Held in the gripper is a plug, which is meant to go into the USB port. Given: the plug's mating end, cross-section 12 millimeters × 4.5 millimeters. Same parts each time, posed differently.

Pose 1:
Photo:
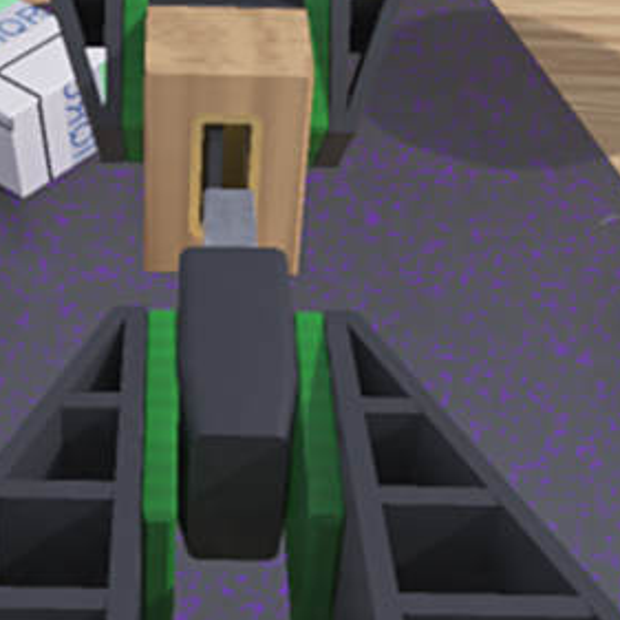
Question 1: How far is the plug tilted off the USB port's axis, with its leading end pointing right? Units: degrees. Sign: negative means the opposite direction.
0

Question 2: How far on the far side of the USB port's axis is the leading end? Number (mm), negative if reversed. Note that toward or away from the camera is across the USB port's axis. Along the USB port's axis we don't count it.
0.0

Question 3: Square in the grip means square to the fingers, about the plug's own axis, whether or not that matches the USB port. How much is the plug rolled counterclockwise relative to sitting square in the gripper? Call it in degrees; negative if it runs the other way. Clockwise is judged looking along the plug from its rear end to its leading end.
0

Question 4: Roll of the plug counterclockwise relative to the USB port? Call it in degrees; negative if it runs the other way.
0
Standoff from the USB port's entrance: 11.2 mm

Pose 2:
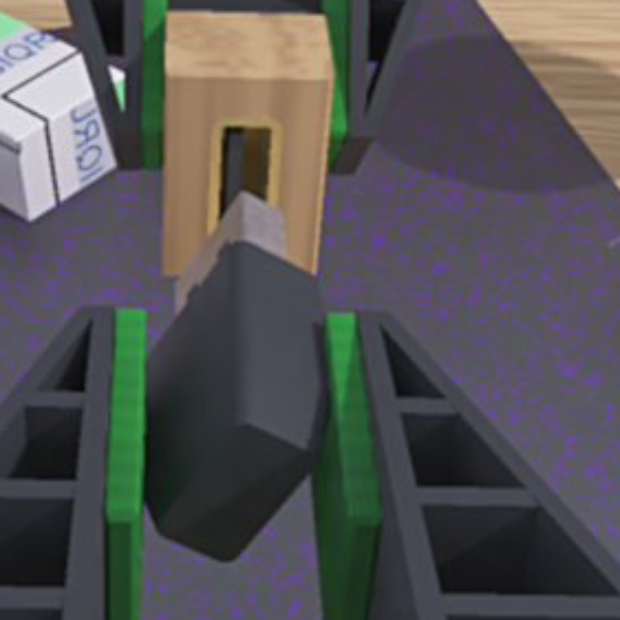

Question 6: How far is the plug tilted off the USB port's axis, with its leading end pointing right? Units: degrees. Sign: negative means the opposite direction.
0

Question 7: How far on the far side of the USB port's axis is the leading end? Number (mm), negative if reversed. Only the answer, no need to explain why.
0.4

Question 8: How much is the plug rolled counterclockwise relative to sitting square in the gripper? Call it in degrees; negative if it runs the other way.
-29

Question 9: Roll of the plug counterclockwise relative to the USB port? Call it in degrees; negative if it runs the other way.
-29
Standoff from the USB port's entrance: 11.0 mm

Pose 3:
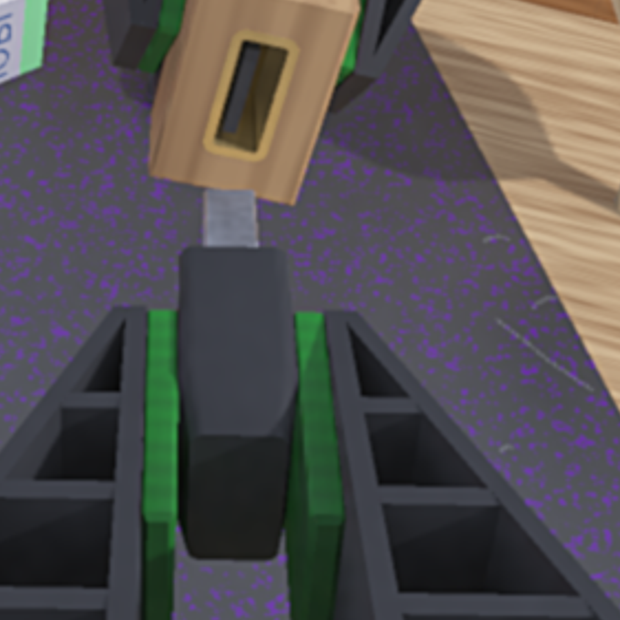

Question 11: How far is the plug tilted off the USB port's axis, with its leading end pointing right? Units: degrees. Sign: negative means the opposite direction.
0

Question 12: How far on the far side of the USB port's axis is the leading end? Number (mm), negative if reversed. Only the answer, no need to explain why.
3.7

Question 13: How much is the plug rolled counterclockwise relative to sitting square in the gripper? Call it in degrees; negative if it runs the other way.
0

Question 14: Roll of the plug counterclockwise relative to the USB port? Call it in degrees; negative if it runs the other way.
12
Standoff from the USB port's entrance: 20.0 mm

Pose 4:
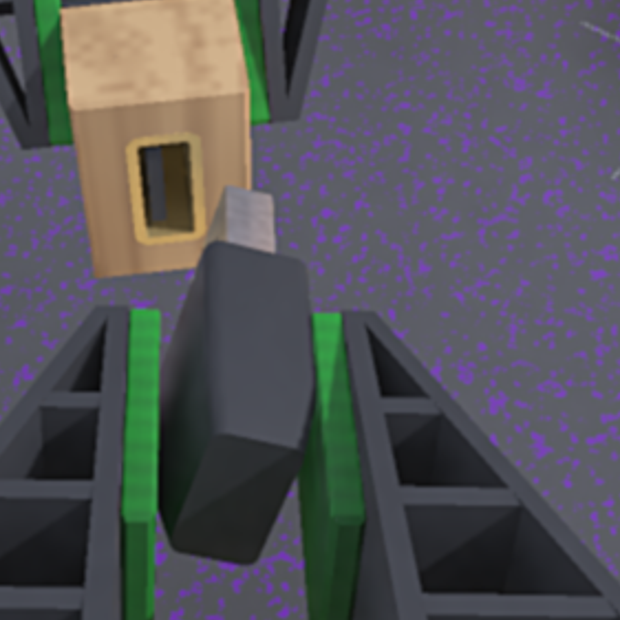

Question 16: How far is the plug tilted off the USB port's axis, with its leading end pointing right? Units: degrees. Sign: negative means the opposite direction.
5

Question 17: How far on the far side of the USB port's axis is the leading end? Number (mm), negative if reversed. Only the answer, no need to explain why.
2.4

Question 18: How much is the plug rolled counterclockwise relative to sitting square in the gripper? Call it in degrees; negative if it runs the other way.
-15

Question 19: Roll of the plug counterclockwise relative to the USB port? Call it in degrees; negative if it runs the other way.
-19
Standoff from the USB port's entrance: 5.2 mm

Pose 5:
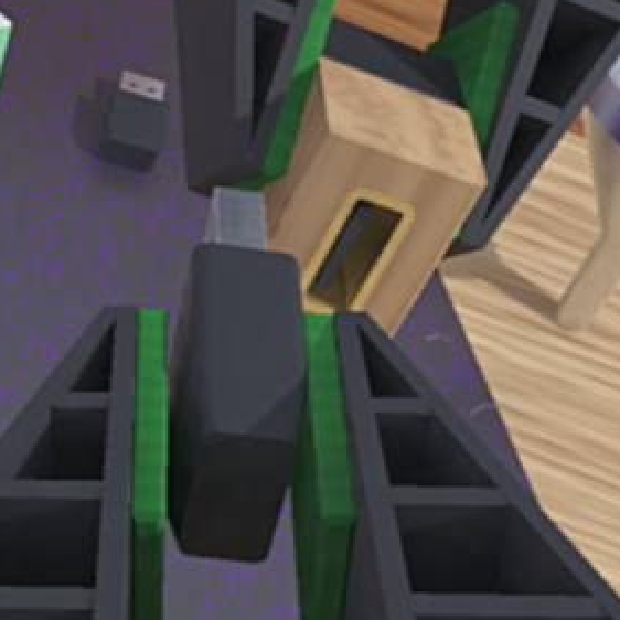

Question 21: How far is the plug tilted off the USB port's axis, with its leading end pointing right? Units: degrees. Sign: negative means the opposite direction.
0

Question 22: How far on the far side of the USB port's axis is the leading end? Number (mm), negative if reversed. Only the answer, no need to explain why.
-2.9

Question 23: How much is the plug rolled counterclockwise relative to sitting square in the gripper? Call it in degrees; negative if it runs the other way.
-8

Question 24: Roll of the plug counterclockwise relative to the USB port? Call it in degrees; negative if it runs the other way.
12
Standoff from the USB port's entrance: 0.1 mm

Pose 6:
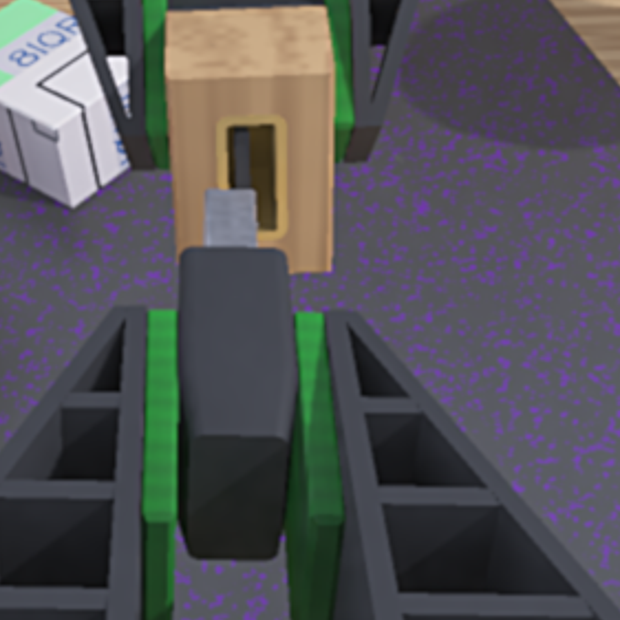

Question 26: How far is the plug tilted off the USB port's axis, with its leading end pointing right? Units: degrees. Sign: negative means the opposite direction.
0

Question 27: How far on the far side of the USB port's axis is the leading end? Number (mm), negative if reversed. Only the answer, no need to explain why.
-0.2

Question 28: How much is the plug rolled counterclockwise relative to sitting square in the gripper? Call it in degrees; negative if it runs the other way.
0

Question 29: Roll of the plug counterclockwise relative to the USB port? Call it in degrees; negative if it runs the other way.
-4
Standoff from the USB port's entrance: 11.0 mm

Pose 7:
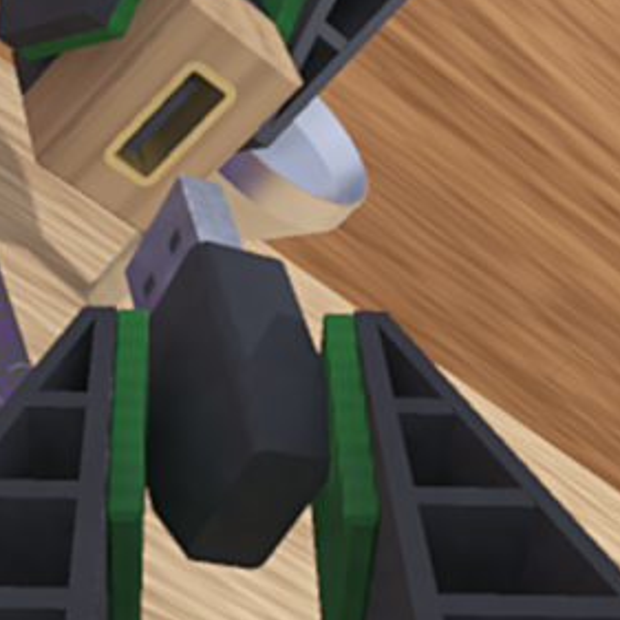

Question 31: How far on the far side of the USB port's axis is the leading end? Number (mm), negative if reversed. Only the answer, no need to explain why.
-1.8

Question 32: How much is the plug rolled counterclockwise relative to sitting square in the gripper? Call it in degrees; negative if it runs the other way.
-25

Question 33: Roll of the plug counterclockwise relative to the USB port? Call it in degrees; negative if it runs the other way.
18
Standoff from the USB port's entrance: 18.8 mm
